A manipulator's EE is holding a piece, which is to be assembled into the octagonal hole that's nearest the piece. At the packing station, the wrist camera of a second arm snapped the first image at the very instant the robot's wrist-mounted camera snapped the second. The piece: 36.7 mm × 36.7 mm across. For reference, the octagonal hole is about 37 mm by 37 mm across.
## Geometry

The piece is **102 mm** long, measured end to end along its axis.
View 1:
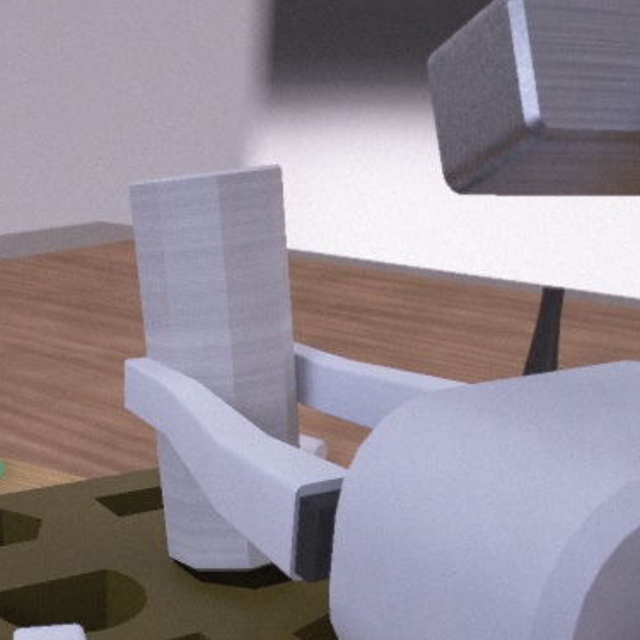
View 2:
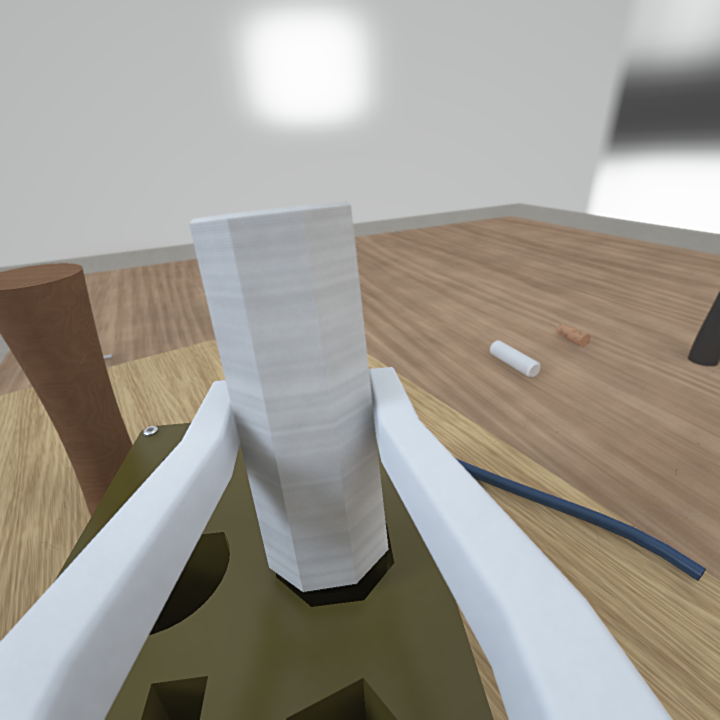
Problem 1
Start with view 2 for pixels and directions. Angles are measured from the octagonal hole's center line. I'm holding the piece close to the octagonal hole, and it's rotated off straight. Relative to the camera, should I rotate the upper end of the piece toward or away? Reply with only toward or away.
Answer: toward

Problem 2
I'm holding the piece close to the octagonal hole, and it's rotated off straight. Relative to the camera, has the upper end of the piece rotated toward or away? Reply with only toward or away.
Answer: away

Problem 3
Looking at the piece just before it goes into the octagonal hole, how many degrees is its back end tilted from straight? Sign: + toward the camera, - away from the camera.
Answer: -9°

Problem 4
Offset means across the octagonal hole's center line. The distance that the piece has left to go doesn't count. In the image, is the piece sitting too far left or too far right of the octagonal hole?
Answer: Left

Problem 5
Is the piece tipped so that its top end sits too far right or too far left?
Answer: left

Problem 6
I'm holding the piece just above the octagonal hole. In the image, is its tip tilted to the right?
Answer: Yes
